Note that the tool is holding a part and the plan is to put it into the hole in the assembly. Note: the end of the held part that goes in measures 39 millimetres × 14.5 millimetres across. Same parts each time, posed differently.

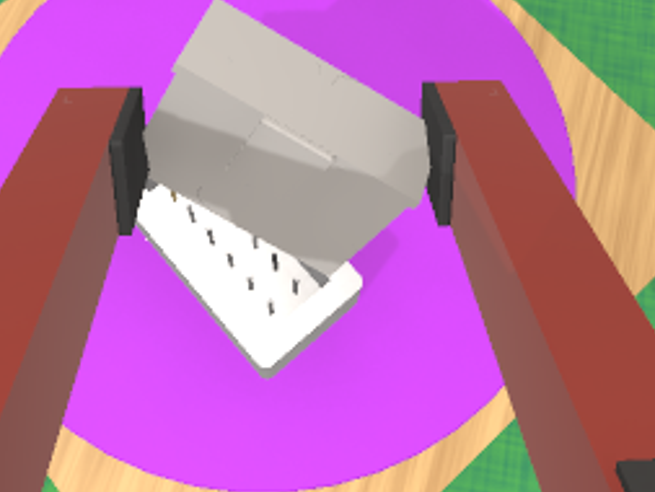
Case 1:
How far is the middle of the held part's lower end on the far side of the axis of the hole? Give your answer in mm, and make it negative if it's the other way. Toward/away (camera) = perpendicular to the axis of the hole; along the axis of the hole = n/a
1.8

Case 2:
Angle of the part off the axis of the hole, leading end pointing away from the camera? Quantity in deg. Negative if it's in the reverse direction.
-5

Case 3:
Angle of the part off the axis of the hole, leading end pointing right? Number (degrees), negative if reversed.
-25

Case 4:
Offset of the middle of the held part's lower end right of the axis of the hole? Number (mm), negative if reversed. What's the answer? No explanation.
3.4

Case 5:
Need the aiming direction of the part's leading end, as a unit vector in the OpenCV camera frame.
[-0.44, 0.51, 0.74]

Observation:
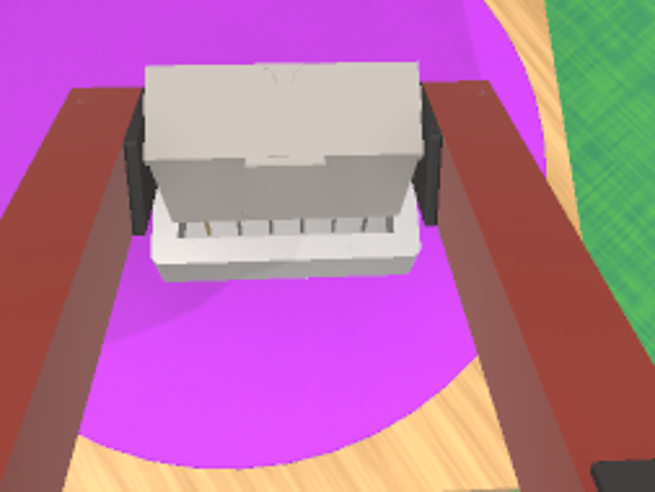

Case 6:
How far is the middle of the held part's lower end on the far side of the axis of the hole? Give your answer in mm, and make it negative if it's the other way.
0.0

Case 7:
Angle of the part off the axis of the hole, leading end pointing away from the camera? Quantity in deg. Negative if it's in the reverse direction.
0

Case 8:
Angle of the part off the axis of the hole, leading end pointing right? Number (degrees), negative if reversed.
0

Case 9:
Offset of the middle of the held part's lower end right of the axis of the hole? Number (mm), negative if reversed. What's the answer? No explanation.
0.0

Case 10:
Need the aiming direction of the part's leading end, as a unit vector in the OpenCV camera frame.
[-0.05, 0.40, 0.91]

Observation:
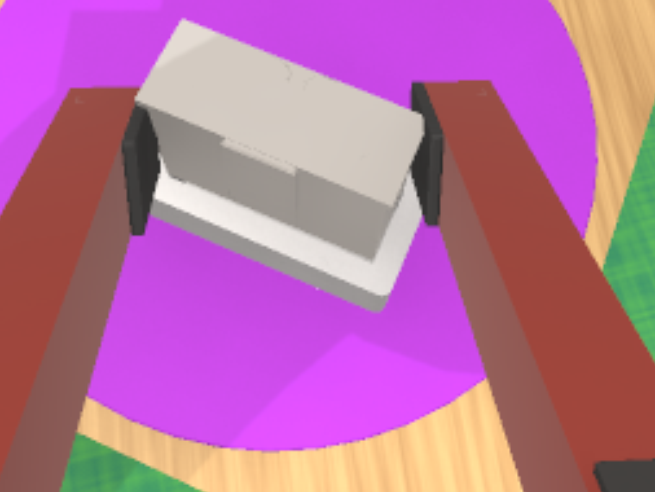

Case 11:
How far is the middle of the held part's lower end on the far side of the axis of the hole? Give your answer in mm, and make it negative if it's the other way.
-0.1

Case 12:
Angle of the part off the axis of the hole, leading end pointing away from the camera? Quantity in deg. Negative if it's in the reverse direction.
0

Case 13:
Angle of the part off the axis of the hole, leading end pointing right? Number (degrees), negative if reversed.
0

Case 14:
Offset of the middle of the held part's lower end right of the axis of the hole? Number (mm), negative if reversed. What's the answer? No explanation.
-0.1

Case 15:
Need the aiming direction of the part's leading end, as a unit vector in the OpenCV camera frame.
[-0.04, 0.41, 0.91]

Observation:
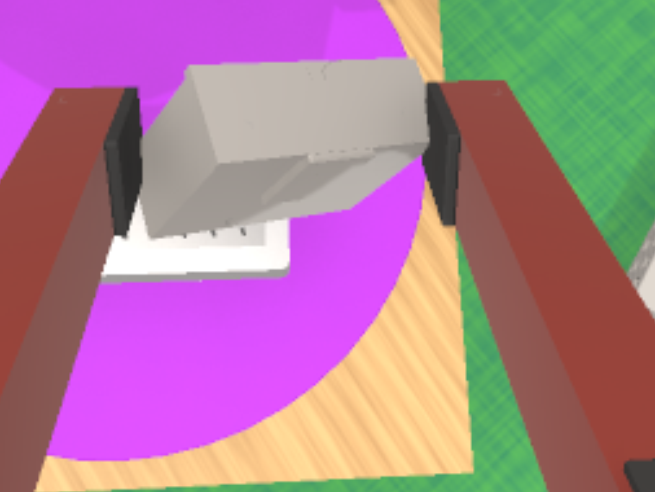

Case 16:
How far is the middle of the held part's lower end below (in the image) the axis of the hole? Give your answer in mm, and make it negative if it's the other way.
-0.8

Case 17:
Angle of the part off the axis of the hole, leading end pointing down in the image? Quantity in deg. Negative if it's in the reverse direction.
13

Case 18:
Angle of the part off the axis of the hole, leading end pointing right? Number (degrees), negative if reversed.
-26

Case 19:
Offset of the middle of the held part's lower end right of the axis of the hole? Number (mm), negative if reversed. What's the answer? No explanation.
16.7

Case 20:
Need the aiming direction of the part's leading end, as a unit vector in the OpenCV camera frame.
[-0.49, 0.45, 0.75]

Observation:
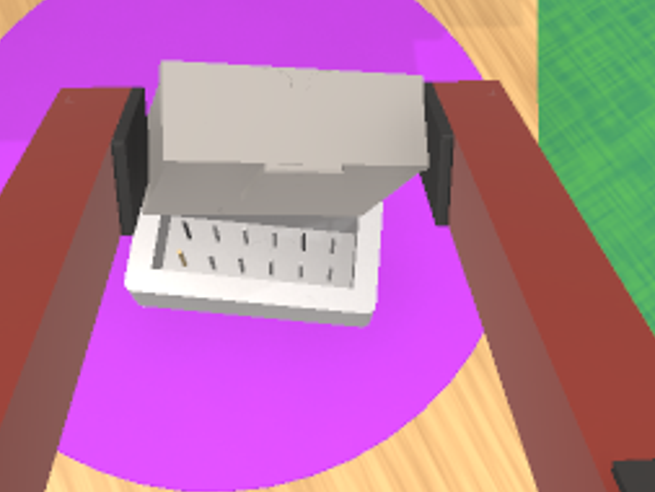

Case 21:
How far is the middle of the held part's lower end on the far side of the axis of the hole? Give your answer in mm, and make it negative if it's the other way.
5.1

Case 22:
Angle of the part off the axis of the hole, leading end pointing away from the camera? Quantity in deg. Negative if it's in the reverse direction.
5

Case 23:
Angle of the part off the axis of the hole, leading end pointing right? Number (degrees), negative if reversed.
-15

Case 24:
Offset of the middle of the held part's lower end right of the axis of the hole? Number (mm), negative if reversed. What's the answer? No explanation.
1.0

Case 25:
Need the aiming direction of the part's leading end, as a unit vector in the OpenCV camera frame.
[-0.32, 0.34, 0.88]
